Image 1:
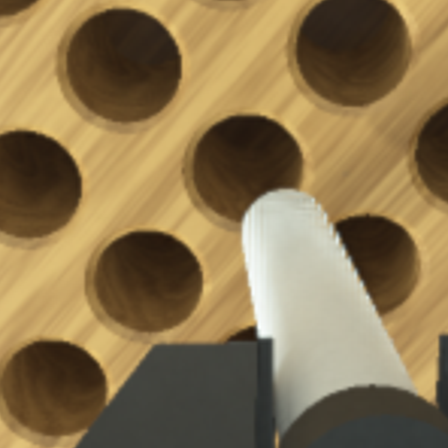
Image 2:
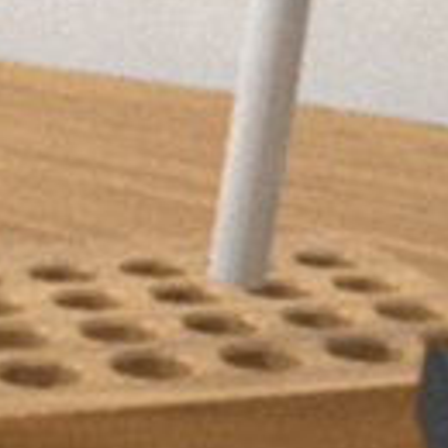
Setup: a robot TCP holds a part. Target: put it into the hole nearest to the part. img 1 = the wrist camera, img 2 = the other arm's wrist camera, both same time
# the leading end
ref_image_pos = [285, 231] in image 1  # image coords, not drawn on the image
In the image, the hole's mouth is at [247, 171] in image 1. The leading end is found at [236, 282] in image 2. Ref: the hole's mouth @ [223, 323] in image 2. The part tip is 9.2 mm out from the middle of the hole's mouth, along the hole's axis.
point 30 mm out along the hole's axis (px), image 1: [240, 256]
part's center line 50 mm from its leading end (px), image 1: [330, 363]
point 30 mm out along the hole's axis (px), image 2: [231, 156]
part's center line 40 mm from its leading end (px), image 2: [273, 50]
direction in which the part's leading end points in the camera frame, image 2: [-0.14, 0.97, 0.21]
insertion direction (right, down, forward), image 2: [-0.02, 0.96, 0.26]
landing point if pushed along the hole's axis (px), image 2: [233, 333]
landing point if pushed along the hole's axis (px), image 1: [285, 207]

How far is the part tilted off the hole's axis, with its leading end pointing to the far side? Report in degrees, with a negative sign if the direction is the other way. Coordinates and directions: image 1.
7

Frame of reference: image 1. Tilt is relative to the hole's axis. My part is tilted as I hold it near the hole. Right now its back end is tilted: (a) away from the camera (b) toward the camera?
b

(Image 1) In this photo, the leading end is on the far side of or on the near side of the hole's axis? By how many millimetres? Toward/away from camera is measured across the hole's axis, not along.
far side, 4 mm

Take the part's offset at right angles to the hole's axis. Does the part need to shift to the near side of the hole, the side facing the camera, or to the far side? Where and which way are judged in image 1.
near
